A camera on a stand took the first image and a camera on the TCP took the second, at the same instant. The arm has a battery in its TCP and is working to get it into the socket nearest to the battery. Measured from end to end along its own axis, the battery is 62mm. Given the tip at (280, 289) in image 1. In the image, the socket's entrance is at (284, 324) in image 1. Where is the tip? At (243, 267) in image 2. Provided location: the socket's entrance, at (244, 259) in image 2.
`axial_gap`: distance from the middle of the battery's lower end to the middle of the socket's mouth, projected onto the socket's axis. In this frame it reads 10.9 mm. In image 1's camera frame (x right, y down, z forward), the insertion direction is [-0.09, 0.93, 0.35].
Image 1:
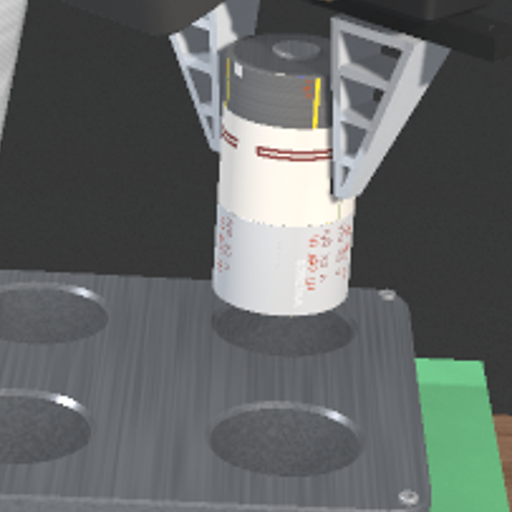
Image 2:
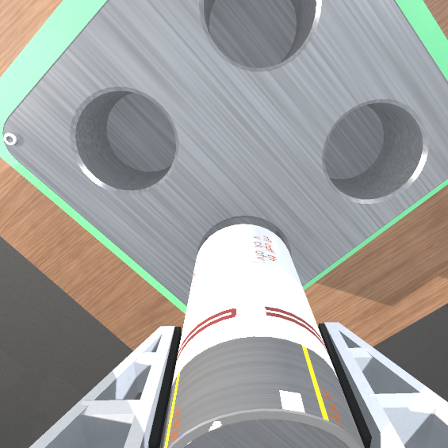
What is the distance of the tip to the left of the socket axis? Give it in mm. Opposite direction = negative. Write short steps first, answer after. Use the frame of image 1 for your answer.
Tip at (280, 289), socket at (284, 324)
Gap along the axis ≈ 10.9 mm
Pushed straight in, it lands at (277, 329)
Its miss has a component of 6.5 px to the left
Scale that way ≈ 4.06 px/mm
Offset = 6.5 / 4.06 = 1.6 mm
Answer: 1.6
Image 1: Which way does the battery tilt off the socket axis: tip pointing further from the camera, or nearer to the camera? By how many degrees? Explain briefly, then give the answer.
Tip at (280, 289)
50 mm back along its center line: (293, 97)
If it were straight, that would be at (293, 97)
The difference has a component of 0.0 px nearer to the camera
At about 1.41 px/mm, that's 0.0 / 1.41 = 0.0 mm
Its back end leans asin(0.0 / 50) = 0° that way
Answer: 0 degrees
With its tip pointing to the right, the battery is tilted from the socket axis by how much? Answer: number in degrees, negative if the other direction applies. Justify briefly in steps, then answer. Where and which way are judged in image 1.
Tip at (280, 289)
50 mm back along its center line: (293, 97)
If it were straight, that would be at (293, 97)
The difference has a component of 0.0 px to the left
At about 4.22 px/mm, that's 0.0 / 4.22 = 0.0 mm
Its back end leans asin(0.0 / 50) = 0° that way
Answer: 0
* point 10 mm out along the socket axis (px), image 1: (287, 287)
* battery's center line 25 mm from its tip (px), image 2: (247, 319)
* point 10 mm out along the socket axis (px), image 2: (245, 274)
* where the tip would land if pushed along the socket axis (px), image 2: (242, 251)
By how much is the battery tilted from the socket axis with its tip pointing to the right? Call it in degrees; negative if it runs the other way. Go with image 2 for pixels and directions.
0
